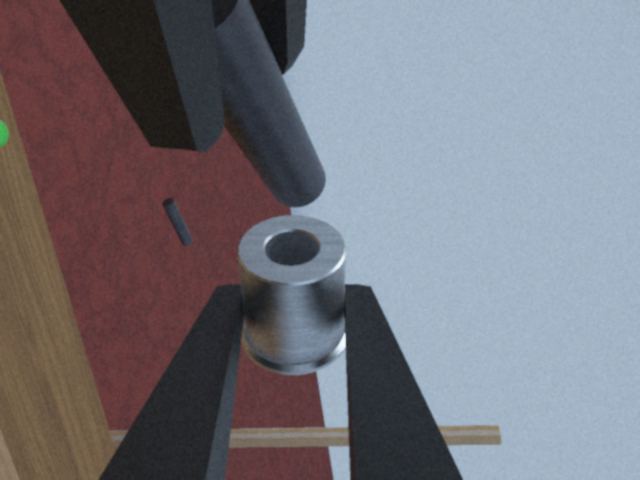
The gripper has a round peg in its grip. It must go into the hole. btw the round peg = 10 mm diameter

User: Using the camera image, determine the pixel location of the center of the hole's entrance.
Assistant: [291, 246]
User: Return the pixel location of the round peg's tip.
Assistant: [297, 181]
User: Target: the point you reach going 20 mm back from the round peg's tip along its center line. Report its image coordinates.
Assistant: [266, 125]
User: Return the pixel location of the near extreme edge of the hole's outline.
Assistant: [292, 264]
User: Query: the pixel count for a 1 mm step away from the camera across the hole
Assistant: 3.1
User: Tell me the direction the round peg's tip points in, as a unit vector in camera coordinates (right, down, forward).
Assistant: [0.19, 0.32, 0.93]
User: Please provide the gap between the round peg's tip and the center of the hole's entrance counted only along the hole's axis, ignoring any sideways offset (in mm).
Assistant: 21.2
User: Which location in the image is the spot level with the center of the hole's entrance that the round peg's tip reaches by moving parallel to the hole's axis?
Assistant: [300, 271]
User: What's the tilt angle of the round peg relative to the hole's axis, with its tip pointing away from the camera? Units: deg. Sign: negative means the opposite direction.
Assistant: 32.1
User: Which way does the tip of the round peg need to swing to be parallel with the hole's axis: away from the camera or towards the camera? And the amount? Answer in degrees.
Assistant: 32.1° towards
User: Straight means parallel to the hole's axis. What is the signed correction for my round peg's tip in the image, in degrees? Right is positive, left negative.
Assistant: -12.8°
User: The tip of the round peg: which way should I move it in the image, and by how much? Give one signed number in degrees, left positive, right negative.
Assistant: 12.8°
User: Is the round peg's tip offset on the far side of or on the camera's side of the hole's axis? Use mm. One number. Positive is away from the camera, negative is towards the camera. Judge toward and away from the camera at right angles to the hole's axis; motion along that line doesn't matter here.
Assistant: -7.7
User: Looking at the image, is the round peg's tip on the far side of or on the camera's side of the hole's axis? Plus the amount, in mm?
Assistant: 7.7 mm to the camera's side
